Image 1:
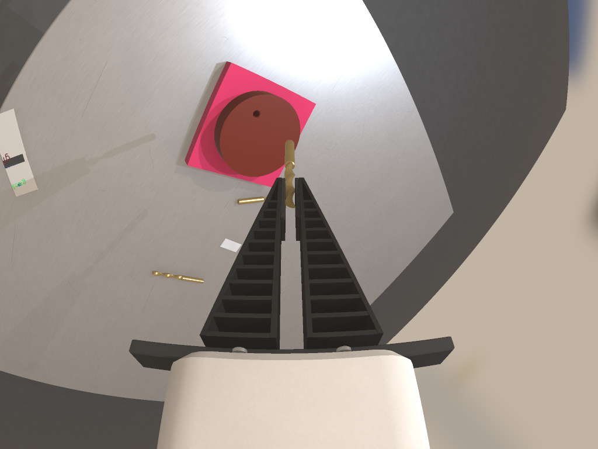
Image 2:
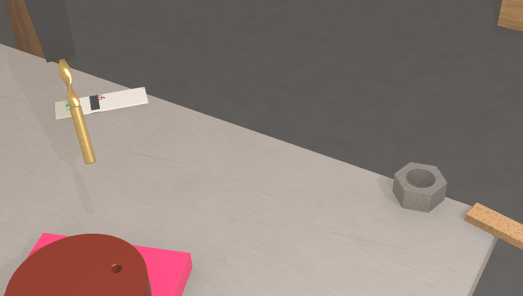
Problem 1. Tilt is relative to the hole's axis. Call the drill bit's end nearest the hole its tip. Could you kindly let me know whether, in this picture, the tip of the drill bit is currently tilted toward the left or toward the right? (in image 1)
The tip is tilted toward the right.
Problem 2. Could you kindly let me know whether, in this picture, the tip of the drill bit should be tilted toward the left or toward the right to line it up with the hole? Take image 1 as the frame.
The tip should be tilted toward the left.
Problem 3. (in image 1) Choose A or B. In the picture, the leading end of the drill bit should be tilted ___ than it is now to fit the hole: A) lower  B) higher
A
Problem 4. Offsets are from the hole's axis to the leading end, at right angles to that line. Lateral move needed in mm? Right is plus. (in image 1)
8.7 mm
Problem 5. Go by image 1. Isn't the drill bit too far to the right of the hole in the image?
No
